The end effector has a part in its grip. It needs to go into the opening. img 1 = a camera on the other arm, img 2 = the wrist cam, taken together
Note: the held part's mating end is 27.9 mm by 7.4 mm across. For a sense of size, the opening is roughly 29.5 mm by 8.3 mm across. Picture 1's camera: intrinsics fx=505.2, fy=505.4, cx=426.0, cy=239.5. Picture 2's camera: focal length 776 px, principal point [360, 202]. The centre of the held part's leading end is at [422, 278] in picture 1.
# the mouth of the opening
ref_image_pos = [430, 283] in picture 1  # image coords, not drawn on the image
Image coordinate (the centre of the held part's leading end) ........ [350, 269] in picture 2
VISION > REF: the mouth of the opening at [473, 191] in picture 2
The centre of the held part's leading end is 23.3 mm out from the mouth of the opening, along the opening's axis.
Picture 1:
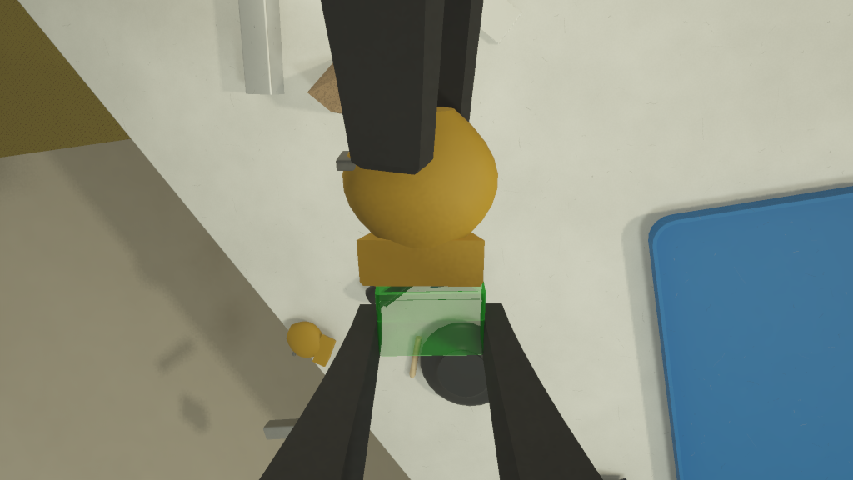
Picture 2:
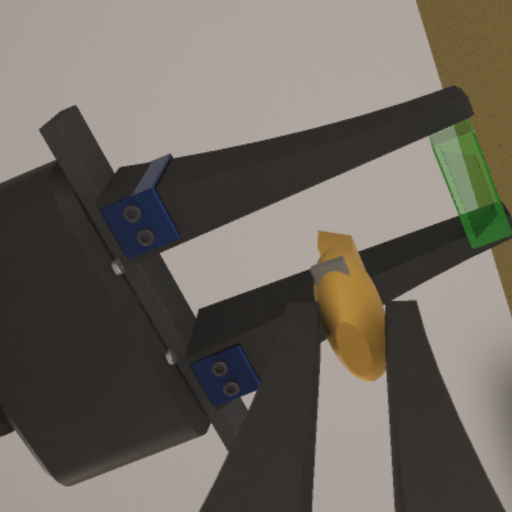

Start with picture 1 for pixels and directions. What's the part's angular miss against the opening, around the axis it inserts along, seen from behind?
2 degrees clockwise
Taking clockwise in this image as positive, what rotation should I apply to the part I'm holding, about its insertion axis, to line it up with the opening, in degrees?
-2°
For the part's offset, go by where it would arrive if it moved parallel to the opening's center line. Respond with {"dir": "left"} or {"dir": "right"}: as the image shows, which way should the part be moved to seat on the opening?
{"dir": "right"}
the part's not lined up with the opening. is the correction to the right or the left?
to the right
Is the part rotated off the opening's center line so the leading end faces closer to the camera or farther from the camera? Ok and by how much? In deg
1 deg closer
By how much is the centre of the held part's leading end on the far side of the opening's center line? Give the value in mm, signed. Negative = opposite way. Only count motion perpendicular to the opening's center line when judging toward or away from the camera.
-37.1
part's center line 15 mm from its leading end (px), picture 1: [420, 218]
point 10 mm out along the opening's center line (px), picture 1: [429, 255]
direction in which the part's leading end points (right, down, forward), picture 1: [0.02, 0.91, 0.41]
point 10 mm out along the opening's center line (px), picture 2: [478, 205]
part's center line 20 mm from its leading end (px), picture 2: [352, 306]
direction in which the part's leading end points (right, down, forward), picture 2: [-0.03, -0.37, 0.93]
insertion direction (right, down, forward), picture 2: [-0.01, -0.38, 0.93]
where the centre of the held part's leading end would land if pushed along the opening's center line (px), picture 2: [350, 232]
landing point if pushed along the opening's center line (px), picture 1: [423, 359]
